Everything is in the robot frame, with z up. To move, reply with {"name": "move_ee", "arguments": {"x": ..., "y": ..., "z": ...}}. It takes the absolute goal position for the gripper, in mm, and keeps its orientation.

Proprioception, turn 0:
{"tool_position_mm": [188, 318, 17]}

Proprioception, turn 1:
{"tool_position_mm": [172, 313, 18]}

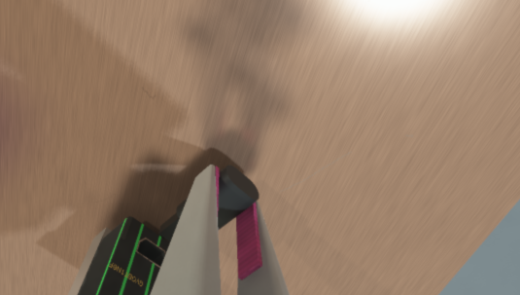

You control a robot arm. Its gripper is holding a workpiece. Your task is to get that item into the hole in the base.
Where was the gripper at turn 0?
[188, 318, 17]
